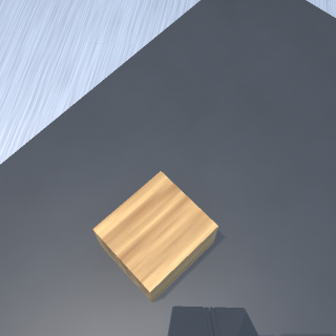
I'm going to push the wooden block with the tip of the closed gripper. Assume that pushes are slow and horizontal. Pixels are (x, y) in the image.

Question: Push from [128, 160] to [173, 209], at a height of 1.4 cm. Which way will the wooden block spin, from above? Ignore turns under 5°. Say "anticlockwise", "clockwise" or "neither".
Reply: clockwise
